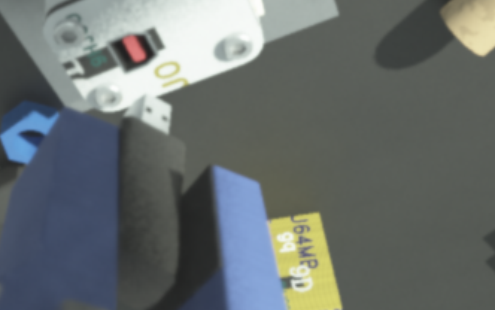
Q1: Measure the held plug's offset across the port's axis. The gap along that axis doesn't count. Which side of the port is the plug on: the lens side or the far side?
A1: the far side
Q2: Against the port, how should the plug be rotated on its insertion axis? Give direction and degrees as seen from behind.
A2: Clockwise 36°
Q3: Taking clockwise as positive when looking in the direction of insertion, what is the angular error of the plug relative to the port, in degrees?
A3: -36°
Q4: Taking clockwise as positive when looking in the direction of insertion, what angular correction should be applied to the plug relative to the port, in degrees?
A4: 36°
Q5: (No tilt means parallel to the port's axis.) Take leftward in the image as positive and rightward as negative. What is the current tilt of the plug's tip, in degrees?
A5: -6°
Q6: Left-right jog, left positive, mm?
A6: 3 mm
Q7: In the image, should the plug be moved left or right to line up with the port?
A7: Left
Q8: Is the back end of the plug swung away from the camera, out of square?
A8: No
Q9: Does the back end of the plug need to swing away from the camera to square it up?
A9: Yes
